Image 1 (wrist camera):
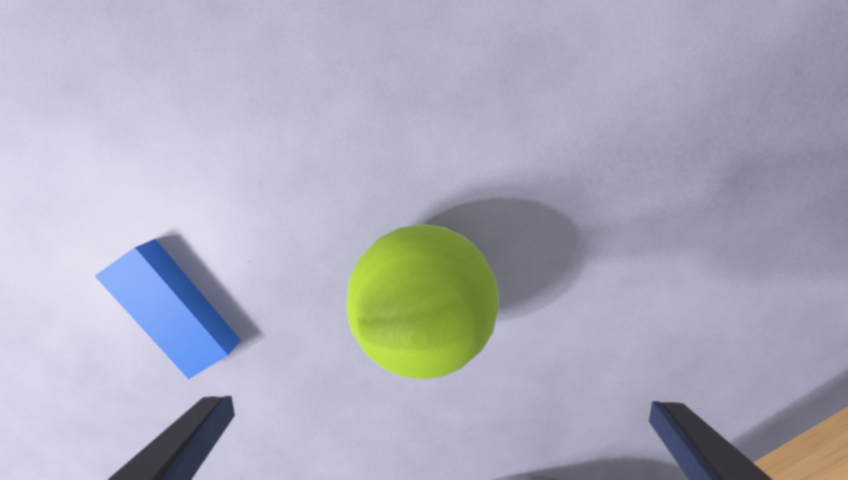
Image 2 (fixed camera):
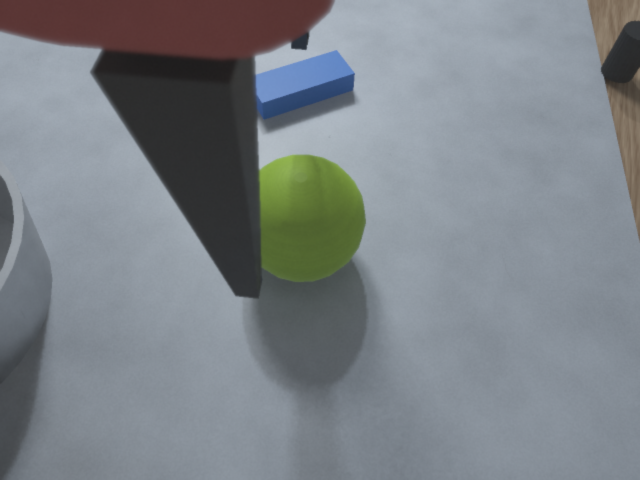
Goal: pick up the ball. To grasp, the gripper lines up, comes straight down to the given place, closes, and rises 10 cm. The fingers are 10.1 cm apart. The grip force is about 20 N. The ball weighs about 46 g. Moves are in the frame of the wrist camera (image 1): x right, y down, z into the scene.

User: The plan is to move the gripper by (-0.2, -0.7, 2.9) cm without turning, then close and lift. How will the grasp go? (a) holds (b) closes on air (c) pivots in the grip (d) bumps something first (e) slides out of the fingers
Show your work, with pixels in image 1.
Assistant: Open fingertips: (268, 345) and (590, 348)
Their height above the table: 4.5 cm
Way in: clear.
The fingers overlap it by 0.7 cm from their tips.
They meet a corner or a slope.
That's too steep for friction to hold.
Answer: e
